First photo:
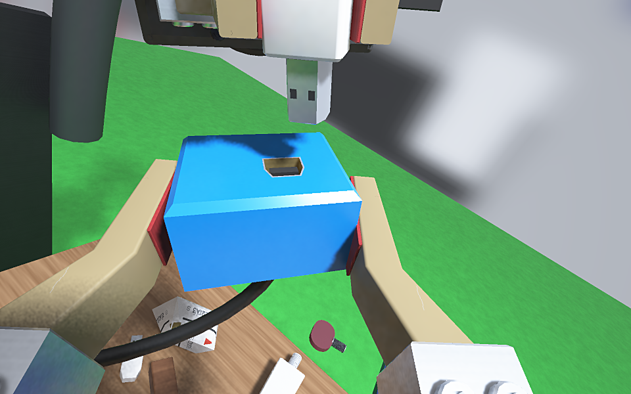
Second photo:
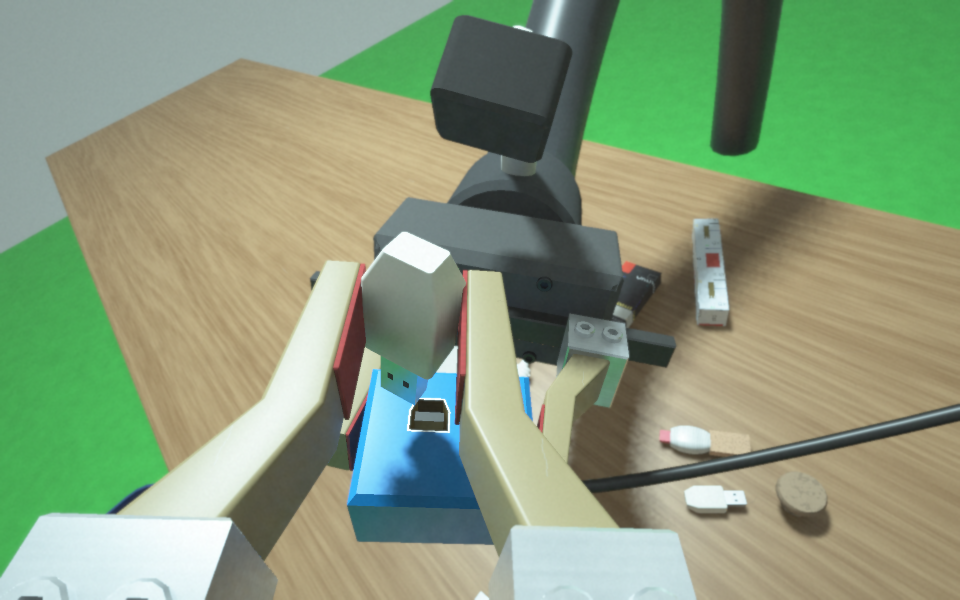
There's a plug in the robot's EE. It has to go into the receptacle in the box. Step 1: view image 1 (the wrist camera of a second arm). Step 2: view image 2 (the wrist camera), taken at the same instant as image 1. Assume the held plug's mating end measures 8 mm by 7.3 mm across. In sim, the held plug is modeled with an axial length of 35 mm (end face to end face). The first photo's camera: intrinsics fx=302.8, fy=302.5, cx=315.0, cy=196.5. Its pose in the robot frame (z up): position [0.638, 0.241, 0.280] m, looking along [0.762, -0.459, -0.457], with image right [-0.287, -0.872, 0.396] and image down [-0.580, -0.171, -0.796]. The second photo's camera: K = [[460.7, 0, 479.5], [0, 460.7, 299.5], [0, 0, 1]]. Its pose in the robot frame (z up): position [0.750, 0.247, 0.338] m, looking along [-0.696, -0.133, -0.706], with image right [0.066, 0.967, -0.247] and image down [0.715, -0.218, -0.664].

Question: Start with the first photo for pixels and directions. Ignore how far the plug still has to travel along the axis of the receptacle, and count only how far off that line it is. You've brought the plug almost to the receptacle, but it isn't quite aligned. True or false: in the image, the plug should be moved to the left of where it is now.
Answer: True

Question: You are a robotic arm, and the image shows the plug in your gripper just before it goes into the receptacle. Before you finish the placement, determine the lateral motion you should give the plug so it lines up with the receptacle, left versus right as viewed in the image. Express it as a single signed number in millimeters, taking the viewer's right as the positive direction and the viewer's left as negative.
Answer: -4.6 mm

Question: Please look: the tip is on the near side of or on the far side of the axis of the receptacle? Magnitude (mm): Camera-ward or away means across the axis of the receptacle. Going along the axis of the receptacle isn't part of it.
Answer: 0.9 mm to the far side

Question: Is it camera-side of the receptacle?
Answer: No.

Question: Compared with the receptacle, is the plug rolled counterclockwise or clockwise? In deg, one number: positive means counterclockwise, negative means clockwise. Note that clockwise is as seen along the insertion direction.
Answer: -27

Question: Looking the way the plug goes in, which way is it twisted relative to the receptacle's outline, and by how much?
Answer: Clockwise, 27°

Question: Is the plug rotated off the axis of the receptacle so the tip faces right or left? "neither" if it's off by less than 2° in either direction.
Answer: Right

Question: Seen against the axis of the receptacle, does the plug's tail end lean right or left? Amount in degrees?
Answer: 3° left
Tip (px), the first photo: (307, 117)
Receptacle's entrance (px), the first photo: (283, 166)
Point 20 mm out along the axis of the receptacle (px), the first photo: (285, 74)
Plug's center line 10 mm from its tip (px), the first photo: (307, 65)
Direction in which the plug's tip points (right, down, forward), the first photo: [-0.02, 0.80, 0.59]
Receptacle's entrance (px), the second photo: (429, 414)
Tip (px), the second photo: (407, 383)
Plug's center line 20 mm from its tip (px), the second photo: (412, 318)
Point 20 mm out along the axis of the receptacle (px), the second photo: (431, 359)
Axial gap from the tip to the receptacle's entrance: 11.6 mm
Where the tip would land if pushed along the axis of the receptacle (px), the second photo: (408, 413)
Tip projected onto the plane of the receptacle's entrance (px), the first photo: (304, 165)

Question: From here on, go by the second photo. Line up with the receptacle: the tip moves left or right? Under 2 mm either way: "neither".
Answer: Right

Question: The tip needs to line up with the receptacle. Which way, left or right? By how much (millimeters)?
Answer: 4.6 mm right
